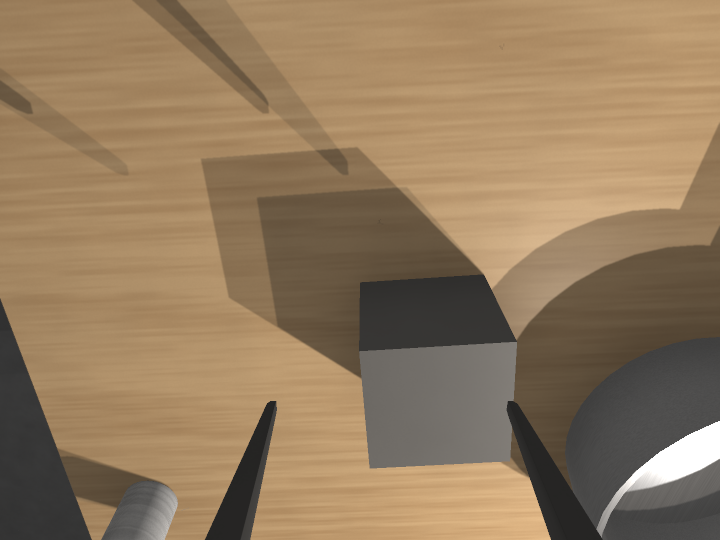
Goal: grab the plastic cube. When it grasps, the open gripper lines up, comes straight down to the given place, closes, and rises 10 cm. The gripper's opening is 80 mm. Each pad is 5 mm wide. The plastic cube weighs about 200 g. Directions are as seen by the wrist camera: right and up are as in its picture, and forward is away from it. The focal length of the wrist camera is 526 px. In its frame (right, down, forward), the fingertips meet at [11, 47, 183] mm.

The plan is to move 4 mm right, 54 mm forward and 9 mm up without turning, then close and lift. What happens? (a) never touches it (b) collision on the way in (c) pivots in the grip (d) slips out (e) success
b

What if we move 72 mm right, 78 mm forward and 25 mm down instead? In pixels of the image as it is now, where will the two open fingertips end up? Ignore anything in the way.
[446, 415] and [608, 415]
